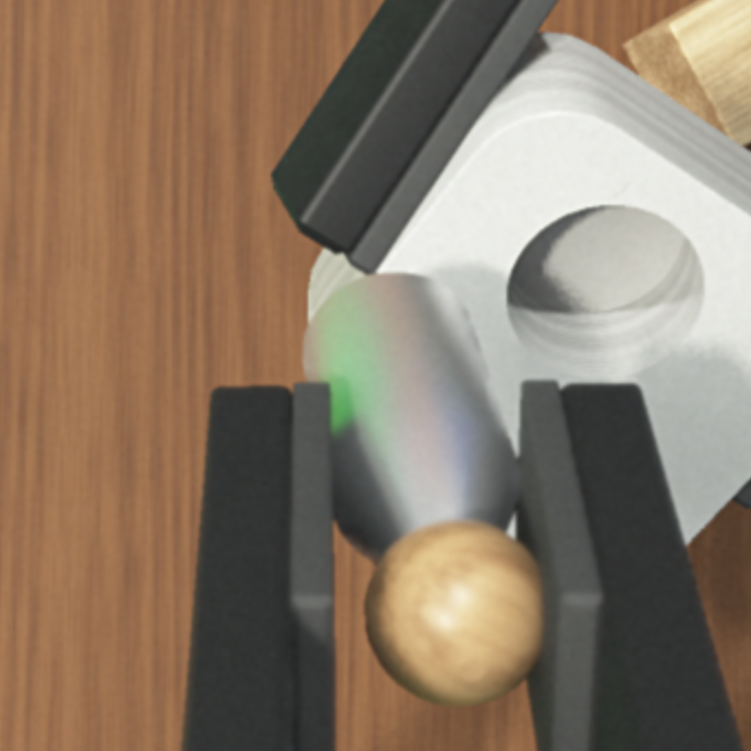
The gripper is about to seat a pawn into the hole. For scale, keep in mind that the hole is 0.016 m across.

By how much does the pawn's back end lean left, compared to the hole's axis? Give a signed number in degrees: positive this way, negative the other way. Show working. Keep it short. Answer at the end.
Leading end at [387, 344]
30 mm back along its center line: [451, 588]
If it were straight, that would be at [402, 590]
The difference has a component of 48.0 px right
At about 16.17 px/mm, that's 48.0 / 16.17 = 3.0 mm
Its back end leans asin(3.0 / 30) = 6° that way, so its leading end points left
=> -6
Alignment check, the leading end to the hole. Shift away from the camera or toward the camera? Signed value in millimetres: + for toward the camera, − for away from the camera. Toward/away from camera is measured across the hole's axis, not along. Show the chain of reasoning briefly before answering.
Leading end at [387, 344], hole at [605, 293]
Gap along the axis ≈ 17.2 mm
Pushed straight in, it lands at [381, 235]
Its miss has a component of 91.6 px toward the camera
Scale that way ≈ 11.0 px/mm
Offset = 91.6 / 11.0 = 8.3 mm
=> -8.3
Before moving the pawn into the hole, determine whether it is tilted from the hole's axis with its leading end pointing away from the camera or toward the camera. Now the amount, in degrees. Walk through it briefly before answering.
Leading end at [387, 344]
30 mm back along its center line: [451, 588]
If it were straight, that would be at [402, 590]
The difference has a component of 6.9 px away from the camera
At about 13.06 px/mm, that's 6.9 / 13.06 = 0.5 mm
Its back end leans asin(0.5 / 30) = 1° that way, so its leading end points toward the camera
=> 1° toward
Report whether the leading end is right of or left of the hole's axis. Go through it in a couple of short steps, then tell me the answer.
Leading end at [387, 344], hole at [605, 293]
Gap along the axis ≈ 17.2 mm
Pushed straight in, it lands at [381, 235]
Its miss has a component of 213.2 px left
Scale that way ≈ 12.56 px/mm
Offset = 213.2 / 12.56 = 17.0 mm
=> left
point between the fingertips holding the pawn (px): [423, 487]
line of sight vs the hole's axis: 30°
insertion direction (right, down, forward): [0.00, -0.54, 0.84]
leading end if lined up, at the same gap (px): [631, 406]
